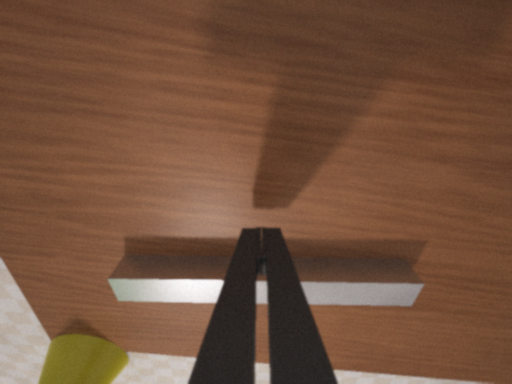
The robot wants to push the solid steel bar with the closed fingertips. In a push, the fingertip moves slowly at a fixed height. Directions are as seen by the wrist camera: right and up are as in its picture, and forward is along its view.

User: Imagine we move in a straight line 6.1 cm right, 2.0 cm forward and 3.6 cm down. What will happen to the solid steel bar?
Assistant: It slides, and turns clockwise by about 10° (seen from above).
